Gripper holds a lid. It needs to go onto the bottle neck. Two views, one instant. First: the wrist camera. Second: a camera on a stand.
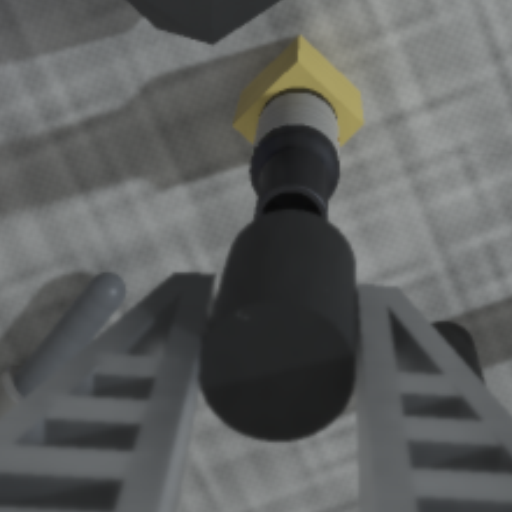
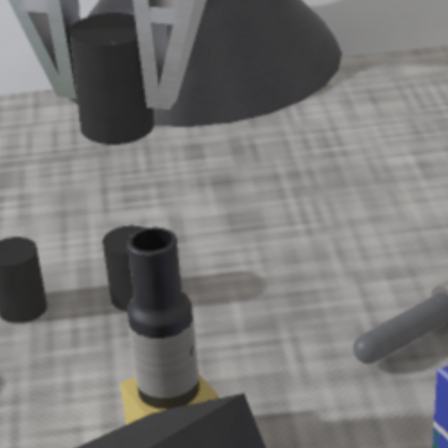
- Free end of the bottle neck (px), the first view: (291, 220)
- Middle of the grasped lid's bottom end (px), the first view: (291, 269)
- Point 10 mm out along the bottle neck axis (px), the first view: (289, 248)
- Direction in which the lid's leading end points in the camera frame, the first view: [0.01, -0.24, 0.97]
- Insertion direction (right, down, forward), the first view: [-0.02, -0.25, 0.97]
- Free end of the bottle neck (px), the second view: (151, 240)
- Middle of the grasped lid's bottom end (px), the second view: (117, 127)
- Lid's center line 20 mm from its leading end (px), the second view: (109, 38)
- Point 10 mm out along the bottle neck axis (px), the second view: (147, 203)
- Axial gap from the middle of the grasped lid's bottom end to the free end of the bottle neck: 34.2 mm
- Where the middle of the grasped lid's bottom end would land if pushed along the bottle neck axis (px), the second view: (134, 261)
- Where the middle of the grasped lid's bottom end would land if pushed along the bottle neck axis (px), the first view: (298, 165)
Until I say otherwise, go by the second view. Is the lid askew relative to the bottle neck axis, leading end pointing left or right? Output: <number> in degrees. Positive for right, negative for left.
-2
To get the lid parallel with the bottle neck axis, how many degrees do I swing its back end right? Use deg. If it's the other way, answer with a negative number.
-2
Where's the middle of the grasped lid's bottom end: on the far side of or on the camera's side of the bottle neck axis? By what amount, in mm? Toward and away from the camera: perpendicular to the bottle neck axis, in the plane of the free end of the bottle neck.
Camera's side, 8.0 mm
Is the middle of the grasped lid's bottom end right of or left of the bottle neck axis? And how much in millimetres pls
Left, 4.6 mm
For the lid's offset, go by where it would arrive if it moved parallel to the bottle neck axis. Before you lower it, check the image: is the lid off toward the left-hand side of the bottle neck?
Yes
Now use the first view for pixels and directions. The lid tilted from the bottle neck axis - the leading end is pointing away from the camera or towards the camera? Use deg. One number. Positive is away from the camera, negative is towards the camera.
0
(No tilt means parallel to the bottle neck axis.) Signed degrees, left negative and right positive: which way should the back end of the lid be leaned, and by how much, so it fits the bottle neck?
+2°
